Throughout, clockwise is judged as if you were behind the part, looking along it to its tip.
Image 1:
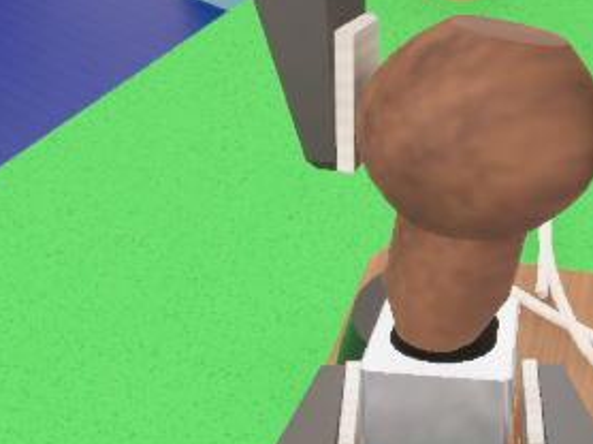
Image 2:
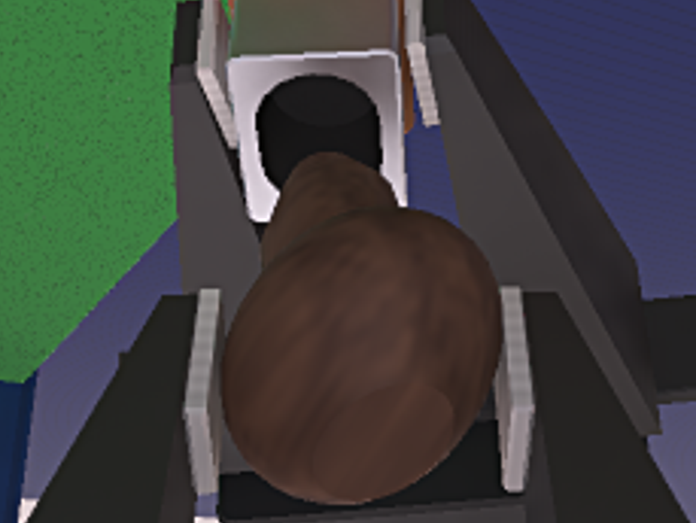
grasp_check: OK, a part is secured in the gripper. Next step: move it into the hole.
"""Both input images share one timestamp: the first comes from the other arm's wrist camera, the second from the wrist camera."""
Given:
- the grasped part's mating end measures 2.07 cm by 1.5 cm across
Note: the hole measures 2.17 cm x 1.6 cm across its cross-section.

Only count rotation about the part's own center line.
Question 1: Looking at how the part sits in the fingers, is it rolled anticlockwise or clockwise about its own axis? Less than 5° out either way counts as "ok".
Clockwise

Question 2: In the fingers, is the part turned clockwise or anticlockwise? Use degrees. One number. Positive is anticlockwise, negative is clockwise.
-27.4
